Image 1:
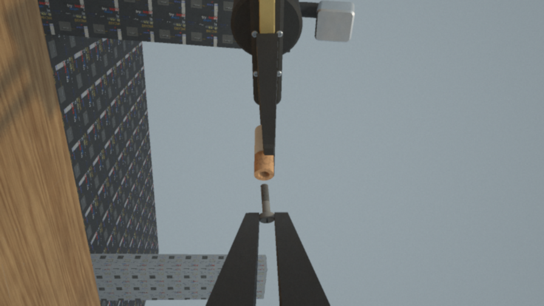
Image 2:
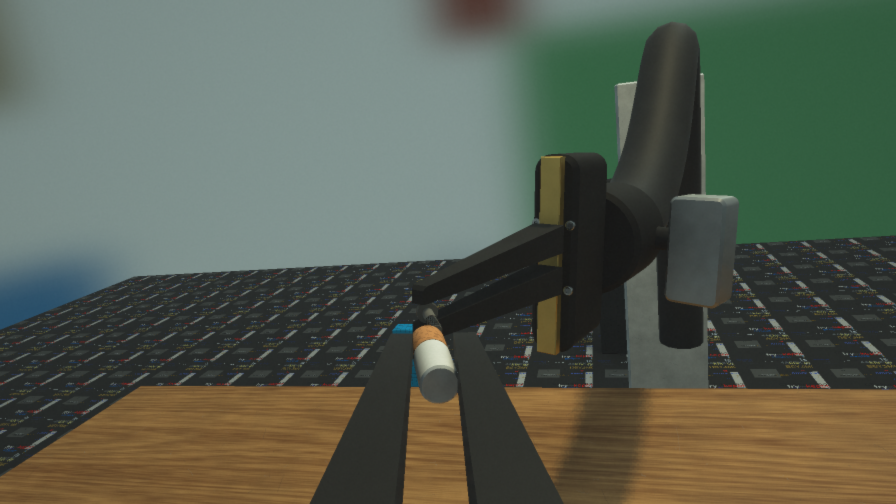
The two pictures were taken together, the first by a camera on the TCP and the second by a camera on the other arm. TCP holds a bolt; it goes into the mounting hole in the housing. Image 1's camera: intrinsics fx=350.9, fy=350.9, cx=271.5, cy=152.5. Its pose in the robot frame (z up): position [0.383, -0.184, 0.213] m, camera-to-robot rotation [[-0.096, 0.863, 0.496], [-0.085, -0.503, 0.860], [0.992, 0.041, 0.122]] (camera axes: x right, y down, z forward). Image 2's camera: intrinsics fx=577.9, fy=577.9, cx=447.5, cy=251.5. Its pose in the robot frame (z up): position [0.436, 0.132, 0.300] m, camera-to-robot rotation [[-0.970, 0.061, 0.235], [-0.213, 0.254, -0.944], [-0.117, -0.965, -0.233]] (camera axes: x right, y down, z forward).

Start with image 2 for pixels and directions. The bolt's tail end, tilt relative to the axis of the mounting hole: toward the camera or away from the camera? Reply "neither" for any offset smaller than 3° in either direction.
toward
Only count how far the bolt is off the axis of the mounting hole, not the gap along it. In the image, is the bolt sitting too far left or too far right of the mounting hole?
Right
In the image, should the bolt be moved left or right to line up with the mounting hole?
Left
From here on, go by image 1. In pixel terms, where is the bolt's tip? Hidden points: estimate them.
x=264, y=185
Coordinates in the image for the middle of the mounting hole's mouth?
x=263, y=174
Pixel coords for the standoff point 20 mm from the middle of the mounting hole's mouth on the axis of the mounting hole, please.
x=264, y=207
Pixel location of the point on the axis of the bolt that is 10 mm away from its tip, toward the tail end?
x=265, y=203
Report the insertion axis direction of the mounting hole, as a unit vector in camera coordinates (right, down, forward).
[-0.02, -0.77, 0.64]
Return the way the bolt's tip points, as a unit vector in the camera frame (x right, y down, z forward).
[-0.08, -0.82, 0.57]
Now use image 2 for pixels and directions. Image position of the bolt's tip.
x=436, y=330
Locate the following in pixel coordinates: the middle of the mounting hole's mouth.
x=427, y=341
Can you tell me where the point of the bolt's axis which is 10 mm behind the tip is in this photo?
x=431, y=319
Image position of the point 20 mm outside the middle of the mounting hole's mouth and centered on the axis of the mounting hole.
x=421, y=322
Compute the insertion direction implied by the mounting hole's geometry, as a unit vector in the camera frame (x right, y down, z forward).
[0.14, 0.19, -0.97]
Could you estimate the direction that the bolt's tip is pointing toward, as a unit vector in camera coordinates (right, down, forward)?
[0.22, 0.25, -0.94]
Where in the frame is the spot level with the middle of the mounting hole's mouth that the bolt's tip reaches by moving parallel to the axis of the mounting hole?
x=440, y=340
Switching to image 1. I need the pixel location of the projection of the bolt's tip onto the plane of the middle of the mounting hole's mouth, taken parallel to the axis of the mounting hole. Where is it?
x=264, y=170
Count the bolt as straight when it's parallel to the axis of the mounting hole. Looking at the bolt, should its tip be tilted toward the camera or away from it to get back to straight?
away
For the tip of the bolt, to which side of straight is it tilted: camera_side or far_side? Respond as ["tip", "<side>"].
["tip", "camera_side"]
